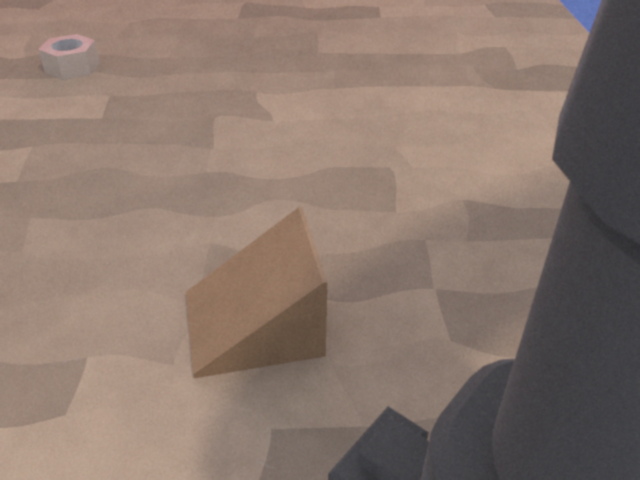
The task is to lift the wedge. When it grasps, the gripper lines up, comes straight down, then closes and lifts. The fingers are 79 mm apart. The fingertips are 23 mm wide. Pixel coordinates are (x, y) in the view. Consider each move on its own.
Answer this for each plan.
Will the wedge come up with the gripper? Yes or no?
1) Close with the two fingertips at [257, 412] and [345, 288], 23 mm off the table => No
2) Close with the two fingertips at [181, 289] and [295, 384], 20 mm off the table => No
